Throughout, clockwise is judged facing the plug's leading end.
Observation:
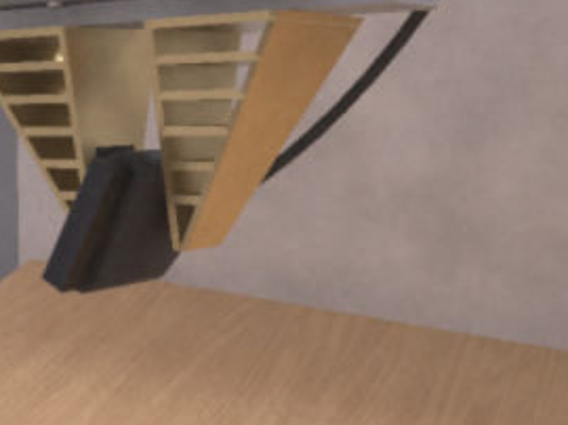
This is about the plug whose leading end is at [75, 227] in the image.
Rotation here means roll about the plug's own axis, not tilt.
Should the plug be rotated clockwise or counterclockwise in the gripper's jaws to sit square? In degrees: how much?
27.8° counterclockwise
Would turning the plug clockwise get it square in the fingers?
no
